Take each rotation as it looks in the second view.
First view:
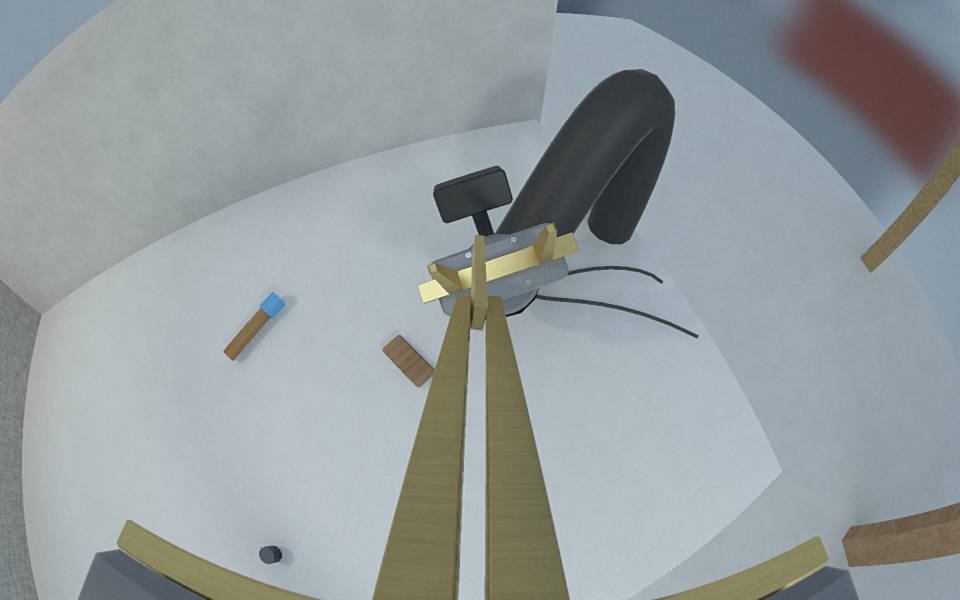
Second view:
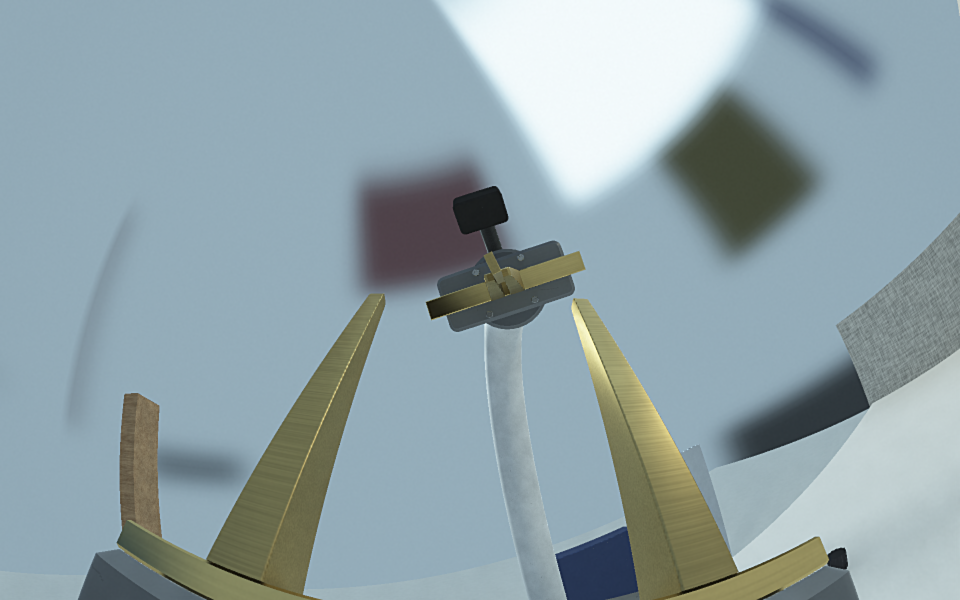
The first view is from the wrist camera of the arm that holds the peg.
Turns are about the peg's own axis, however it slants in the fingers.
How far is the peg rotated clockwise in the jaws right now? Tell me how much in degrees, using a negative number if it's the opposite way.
-8

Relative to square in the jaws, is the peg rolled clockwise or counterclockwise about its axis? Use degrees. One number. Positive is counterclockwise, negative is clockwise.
8

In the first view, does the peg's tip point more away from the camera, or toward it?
away
